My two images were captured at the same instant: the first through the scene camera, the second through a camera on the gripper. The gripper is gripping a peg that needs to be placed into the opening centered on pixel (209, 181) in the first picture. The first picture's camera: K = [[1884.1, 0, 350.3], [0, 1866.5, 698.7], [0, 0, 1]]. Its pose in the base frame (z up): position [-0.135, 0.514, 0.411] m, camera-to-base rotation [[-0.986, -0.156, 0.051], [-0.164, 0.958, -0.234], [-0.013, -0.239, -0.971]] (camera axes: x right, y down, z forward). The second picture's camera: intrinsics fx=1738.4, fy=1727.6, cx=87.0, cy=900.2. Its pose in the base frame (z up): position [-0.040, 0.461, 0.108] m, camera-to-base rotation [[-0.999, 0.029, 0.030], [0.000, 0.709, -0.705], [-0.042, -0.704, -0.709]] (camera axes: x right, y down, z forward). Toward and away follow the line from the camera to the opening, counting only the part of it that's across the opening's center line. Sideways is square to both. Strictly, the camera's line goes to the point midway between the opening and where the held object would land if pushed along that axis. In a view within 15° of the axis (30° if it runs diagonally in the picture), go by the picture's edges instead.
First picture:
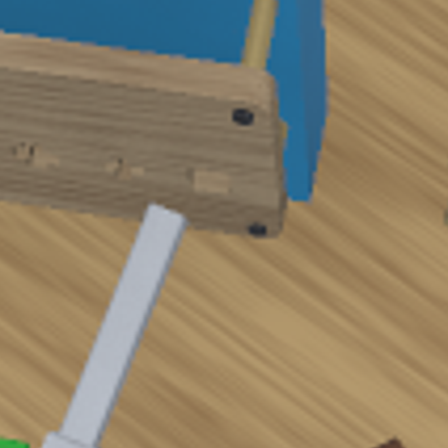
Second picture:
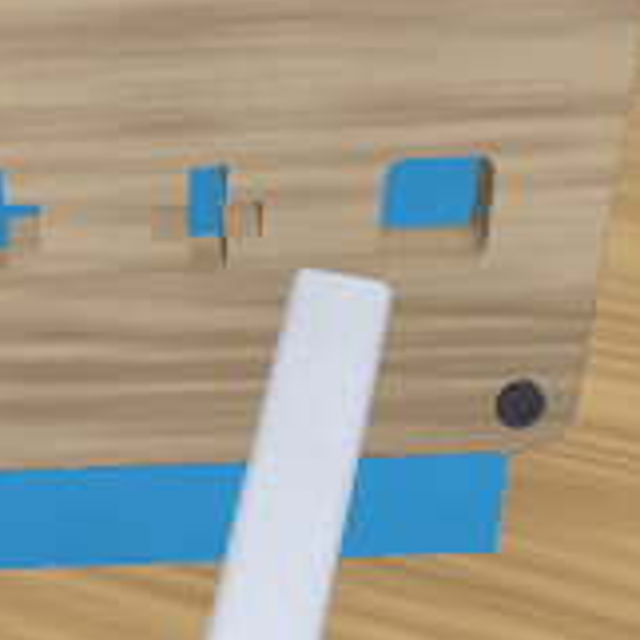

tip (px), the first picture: [169, 212]
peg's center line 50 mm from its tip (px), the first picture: [84, 424]
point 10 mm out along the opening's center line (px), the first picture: [201, 222]
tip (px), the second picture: [337, 312]
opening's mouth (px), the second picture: [436, 212]
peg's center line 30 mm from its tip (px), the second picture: [273, 599]
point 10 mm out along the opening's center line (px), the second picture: [453, 265]
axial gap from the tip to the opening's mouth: 6 mm
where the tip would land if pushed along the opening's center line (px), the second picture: [331, 281]
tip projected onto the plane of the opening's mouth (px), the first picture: [174, 189]

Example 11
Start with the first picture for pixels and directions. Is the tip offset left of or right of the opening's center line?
left

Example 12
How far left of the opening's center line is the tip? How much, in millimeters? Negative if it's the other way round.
+7

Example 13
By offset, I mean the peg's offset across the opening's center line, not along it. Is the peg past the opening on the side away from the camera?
Yes

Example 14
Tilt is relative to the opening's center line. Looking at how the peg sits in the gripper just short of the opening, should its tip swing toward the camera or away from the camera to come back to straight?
Its tip should swing 21.4° away from the camera.

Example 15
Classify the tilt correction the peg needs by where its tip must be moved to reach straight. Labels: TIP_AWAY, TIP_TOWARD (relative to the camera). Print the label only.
TIP_AWAY

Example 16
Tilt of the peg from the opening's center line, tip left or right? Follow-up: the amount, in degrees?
right, 10.0 degrees

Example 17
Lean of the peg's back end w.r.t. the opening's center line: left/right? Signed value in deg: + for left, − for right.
+10.0

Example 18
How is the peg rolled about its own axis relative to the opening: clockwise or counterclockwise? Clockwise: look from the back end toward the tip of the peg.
clockwise

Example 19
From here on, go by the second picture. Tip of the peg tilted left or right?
Right

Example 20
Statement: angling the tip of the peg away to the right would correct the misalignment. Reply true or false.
false

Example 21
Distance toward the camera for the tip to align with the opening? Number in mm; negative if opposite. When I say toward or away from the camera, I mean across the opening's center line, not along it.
+3
